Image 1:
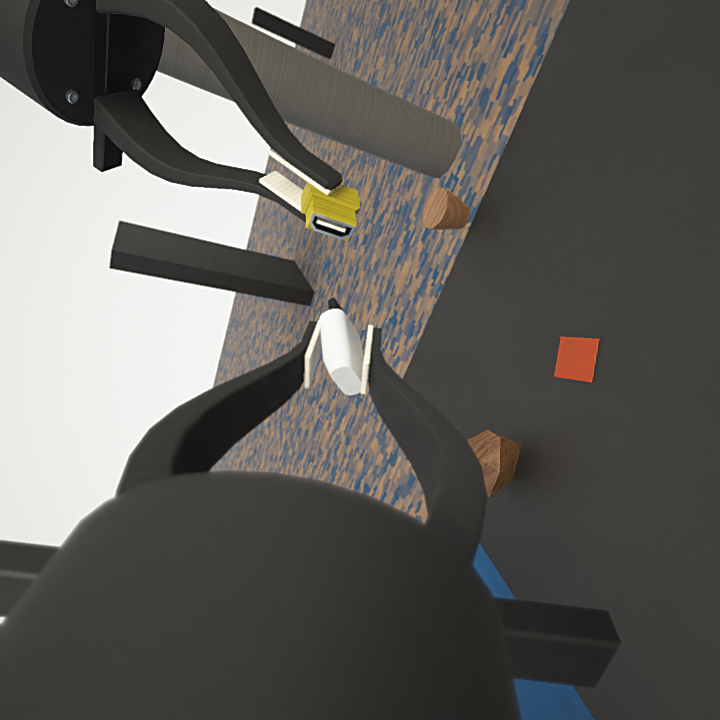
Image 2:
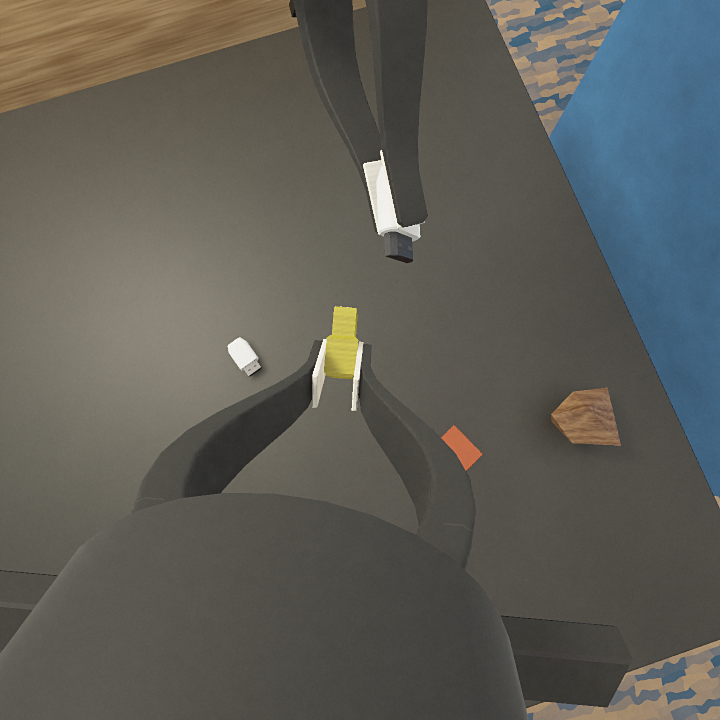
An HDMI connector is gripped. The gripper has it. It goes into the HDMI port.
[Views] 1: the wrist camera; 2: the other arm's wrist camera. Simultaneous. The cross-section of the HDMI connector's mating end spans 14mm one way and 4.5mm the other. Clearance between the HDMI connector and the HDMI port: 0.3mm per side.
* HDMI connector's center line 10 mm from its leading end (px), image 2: (399, 233)
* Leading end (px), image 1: (337, 312)
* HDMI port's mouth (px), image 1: (331, 227)

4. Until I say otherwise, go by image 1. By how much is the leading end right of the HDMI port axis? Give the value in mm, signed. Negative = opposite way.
0.5
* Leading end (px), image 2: (401, 258)
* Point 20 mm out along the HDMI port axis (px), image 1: (333, 262)
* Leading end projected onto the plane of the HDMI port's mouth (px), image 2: (396, 319)
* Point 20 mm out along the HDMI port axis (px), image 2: (351, 257)

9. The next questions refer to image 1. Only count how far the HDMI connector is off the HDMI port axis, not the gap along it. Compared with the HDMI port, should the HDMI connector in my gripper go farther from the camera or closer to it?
It should go closer to the camera.

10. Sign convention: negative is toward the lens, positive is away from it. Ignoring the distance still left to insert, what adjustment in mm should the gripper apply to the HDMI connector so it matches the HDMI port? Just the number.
-20.7
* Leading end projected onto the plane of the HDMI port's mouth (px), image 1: (335, 270)
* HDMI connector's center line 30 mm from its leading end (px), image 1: (345, 369)
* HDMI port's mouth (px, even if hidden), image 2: (346, 311)

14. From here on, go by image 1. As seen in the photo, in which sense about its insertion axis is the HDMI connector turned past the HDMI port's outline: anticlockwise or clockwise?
clockwise

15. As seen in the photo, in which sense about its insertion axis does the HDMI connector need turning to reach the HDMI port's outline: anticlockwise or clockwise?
anticlockwise
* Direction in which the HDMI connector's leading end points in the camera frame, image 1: [-0.13, -0.70, 0.70]

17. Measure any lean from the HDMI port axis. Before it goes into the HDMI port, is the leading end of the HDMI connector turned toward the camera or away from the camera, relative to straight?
away

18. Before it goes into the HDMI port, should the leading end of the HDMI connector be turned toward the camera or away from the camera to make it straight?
toward
